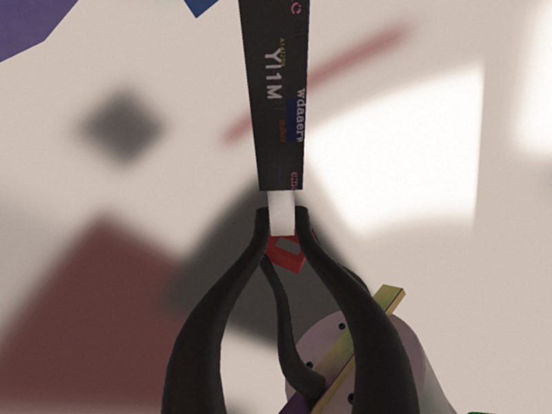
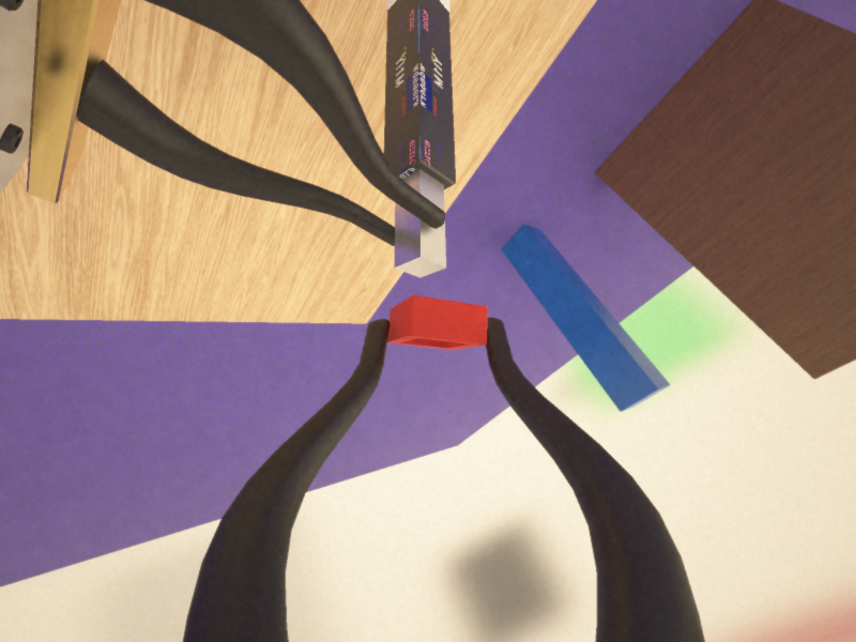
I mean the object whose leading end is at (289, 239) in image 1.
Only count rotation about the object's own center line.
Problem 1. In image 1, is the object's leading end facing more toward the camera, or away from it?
toward

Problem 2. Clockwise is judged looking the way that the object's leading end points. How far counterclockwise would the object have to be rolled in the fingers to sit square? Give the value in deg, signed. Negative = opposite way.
22
